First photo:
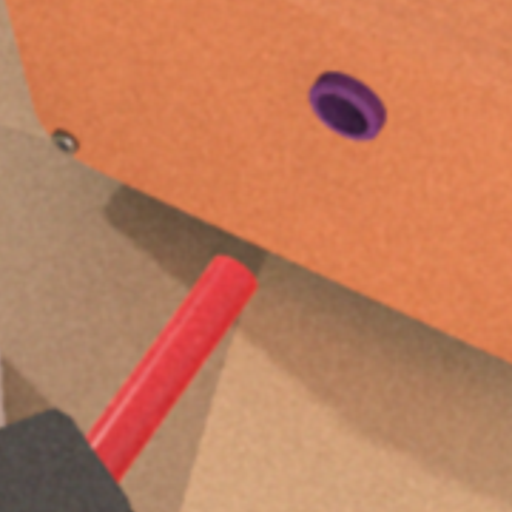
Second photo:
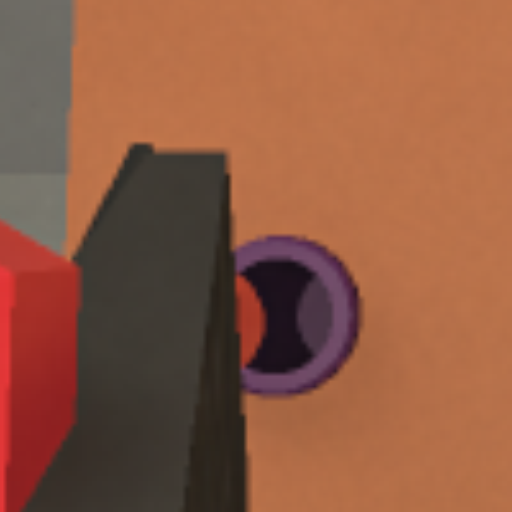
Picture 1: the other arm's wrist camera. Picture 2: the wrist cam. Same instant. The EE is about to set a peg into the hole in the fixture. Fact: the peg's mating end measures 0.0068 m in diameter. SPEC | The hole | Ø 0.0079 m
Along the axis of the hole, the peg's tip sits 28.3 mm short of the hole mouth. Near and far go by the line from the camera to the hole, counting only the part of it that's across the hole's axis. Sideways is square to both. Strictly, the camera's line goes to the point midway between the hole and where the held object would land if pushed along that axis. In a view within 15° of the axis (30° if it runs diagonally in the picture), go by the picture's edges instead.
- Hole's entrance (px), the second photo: (275, 316)
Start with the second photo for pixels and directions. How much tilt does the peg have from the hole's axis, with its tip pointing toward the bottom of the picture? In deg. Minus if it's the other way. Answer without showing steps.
-2.1
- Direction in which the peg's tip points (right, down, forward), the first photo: [0.50, -0.79, 0.36]
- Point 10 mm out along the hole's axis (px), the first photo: (306, 168)
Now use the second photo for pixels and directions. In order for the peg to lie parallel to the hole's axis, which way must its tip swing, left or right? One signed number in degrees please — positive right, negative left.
0.2
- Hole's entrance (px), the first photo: (342, 114)
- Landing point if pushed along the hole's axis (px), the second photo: (285, 321)
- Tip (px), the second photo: (206, 323)
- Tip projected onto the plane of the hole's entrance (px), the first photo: (340, 116)
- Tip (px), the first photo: (235, 273)
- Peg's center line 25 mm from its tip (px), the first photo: (130, 421)
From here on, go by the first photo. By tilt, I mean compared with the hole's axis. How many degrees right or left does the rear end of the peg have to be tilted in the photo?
1.9° right.
